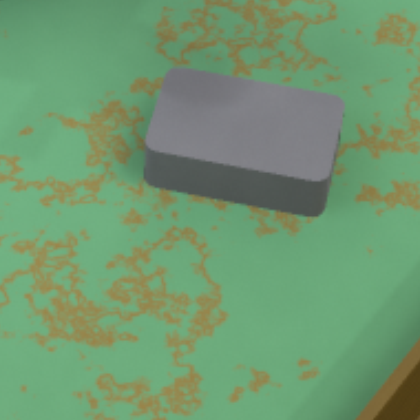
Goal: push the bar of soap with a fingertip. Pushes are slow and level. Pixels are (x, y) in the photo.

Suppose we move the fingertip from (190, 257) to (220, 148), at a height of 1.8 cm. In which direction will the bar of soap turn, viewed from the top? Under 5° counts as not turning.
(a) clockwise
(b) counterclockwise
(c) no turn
a

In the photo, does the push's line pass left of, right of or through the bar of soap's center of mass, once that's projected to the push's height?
Left of it

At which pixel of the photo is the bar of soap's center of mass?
(244, 140)

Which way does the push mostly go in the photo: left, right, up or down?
up
